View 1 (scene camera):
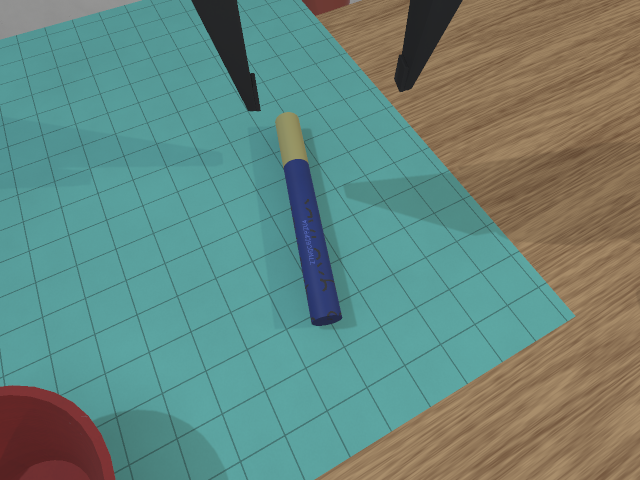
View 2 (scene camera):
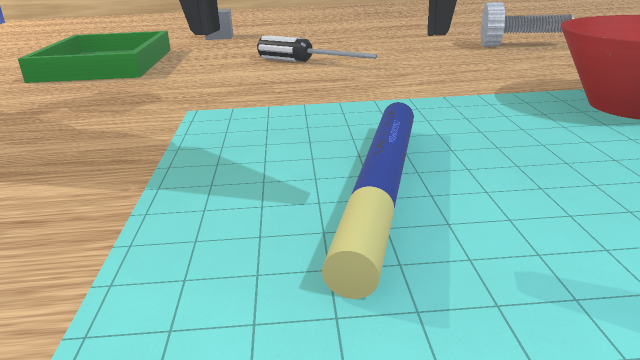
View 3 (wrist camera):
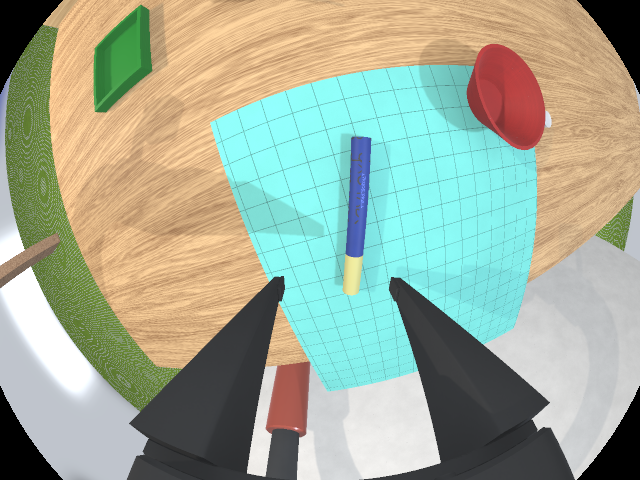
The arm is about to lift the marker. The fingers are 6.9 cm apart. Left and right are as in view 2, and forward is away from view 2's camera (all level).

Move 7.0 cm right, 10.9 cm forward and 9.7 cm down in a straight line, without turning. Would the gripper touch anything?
Yes.
